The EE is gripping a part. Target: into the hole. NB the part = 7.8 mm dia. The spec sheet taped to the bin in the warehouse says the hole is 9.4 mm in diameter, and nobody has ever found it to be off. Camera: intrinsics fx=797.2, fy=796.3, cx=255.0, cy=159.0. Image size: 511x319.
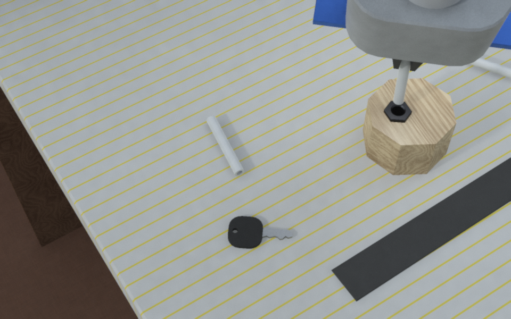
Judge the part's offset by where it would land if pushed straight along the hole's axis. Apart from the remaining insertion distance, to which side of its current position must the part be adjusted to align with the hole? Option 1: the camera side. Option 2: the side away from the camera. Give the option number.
1

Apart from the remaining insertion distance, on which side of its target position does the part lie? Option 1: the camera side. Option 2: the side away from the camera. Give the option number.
2

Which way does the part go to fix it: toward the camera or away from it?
Toward the camera, 4.2 mm.

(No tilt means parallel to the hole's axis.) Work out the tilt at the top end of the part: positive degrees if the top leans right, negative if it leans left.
-2°

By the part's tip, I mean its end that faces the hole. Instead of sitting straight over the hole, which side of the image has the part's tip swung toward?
Right

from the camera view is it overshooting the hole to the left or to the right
to the left

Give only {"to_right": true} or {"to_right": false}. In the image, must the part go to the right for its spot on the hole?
{"to_right": true}

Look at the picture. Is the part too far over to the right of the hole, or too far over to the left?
left
